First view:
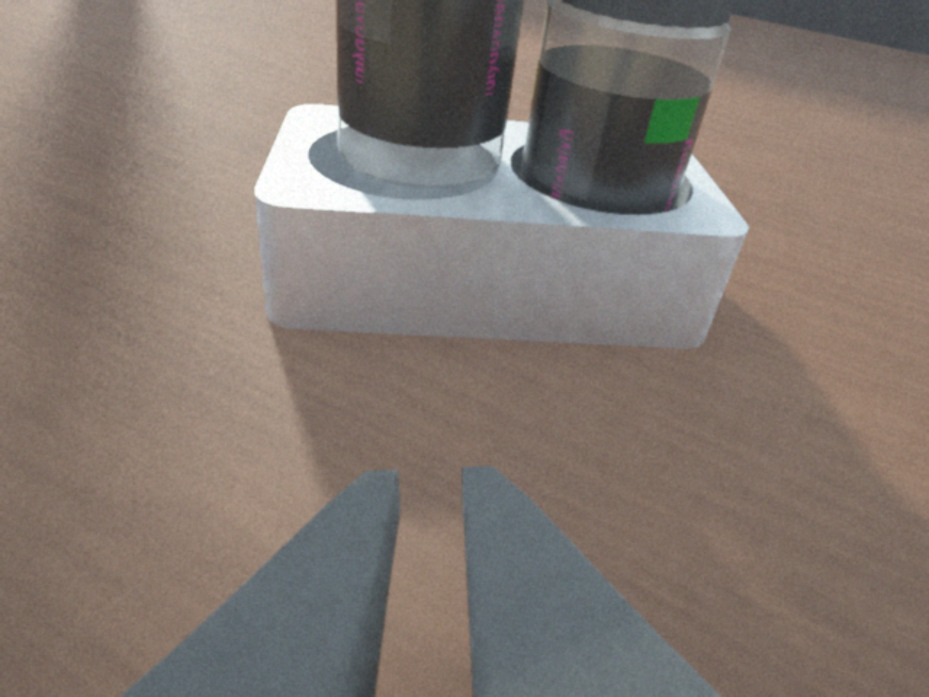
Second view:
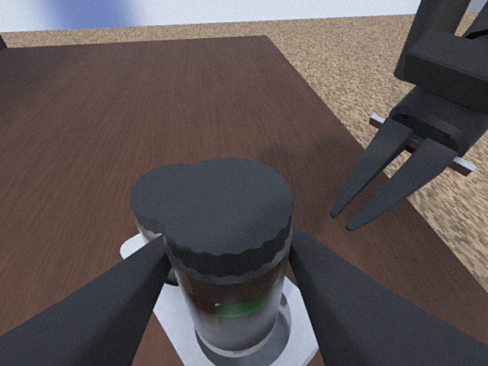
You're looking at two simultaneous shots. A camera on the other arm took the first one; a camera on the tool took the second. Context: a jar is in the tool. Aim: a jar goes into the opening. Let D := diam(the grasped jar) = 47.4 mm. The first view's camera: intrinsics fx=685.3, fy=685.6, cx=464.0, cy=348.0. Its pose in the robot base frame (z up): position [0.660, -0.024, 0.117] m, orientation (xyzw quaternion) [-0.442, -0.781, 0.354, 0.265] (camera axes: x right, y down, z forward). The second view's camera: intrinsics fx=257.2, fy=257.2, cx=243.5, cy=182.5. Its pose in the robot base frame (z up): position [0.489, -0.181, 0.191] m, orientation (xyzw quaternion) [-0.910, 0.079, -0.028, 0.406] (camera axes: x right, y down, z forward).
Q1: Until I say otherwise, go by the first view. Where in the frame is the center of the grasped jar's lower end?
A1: (420, 156)
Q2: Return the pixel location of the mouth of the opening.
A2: (403, 157)
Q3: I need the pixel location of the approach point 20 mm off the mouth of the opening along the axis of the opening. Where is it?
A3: (407, 86)
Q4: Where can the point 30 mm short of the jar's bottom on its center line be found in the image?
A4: (427, 48)
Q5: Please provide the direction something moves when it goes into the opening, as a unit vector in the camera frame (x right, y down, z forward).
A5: [-0.10, 0.79, 0.61]
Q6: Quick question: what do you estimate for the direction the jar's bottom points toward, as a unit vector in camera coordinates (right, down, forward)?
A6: [-0.10, 0.79, 0.61]
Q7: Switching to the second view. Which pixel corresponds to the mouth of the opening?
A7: (242, 315)
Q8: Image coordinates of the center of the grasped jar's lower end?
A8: (235, 310)
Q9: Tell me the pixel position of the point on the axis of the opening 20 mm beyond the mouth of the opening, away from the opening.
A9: (242, 299)
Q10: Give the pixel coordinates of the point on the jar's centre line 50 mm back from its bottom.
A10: (231, 263)
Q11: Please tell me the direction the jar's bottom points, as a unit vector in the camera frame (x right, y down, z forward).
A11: [0.01, 0.74, 0.67]
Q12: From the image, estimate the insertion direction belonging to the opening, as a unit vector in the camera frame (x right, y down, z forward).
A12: [0.01, 0.74, 0.67]
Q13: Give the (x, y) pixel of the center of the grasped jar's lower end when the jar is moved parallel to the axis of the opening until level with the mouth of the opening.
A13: (235, 310)
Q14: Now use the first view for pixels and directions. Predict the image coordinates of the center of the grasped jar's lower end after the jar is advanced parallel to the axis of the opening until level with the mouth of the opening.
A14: (420, 156)
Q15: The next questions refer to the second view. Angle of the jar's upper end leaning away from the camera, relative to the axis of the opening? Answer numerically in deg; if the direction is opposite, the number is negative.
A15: 0
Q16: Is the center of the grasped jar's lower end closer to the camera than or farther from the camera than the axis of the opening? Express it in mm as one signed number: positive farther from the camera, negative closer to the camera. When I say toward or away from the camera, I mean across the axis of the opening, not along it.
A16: 3
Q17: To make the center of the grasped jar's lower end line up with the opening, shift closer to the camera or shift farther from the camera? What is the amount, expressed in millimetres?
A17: closer, 3 mm
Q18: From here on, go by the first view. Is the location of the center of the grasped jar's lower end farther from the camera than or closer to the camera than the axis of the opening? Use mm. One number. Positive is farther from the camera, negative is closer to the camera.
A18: 1
